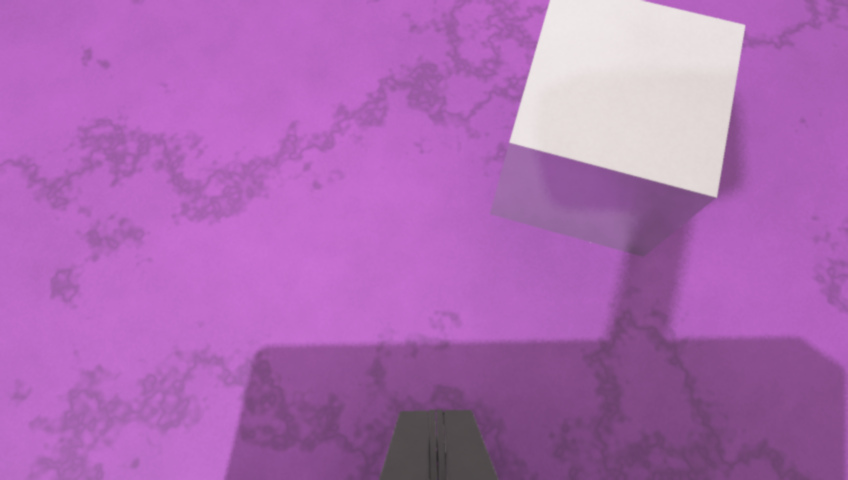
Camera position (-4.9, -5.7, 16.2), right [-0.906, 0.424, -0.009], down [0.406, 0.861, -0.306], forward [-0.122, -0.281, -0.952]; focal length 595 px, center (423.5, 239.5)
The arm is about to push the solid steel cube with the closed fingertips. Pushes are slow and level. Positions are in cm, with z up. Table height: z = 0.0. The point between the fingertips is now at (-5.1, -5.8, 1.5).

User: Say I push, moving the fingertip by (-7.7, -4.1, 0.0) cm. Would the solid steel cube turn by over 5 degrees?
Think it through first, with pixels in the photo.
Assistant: The push goes from (436, 427) to (626, 157).
In the photo, it goes mostly up.
The center of mass is at (603, 129). Projected to the push's height, it's at (595, 143).
The push's line passes right of the center of mass.
Pushing up, right of the center of mass, turns it counterclockwise.
Answer: Yes.

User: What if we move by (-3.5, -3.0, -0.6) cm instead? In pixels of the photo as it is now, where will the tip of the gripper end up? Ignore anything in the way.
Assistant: (507, 263)
